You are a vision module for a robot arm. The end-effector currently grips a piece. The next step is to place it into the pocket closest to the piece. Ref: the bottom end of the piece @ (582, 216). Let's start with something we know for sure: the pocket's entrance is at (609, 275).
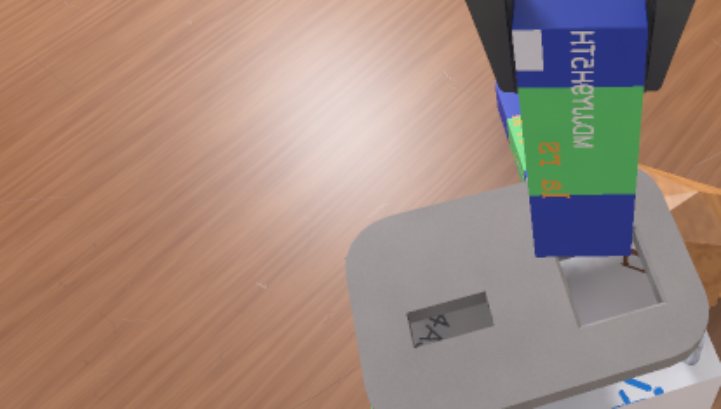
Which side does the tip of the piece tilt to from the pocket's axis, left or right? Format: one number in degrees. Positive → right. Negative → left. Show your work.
Tip at (582, 216)
50 mm back along its center line: (580, 65)
If it were straight, that would be at (586, 72)
The difference has a component of 6.7 px left
At about 5.58 px/mm, that's 6.7 / 5.58 = 1.2 mm
Its rear end leans asin(1.2 / 50) = 1° that way, so its tip points right
=> 1

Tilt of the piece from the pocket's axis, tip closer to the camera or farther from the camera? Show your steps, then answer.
If it were straight, the piece would be seen about 31° from end-on
It's seen about 33° from end-on
Its rear end leans 33 - 31 = 2° farther from the camera, so its tip points closer to the camera
=> closer

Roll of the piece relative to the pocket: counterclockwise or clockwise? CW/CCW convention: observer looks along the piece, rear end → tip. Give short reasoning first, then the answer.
Across its tip, its midline runs from (536, 217) to (628, 216)
Matched to the pocket, that would run from (538, 228) to (626, 205)
So it's rolled about 17° clockwise
=> clockwise

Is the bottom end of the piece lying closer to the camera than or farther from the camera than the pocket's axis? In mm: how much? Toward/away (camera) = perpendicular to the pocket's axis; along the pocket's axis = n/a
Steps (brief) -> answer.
Tip at (582, 216), pocket at (609, 275)
Gap along the axis ≈ 42.8 mm
Pushed straight in, it lands at (580, 299)
Its miss has a component of 25.8 px closer to the camera
Scale that way ≈ 3.33 px/mm
Offset = 25.8 / 3.33 = 7.7 mm
=> closer, 7.7 mm

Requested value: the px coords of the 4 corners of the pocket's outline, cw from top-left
(556, 250), (634, 229), (663, 300), (581, 324)

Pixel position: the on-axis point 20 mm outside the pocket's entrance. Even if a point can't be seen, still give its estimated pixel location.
(612, 239)

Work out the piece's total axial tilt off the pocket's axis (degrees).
2 degrees
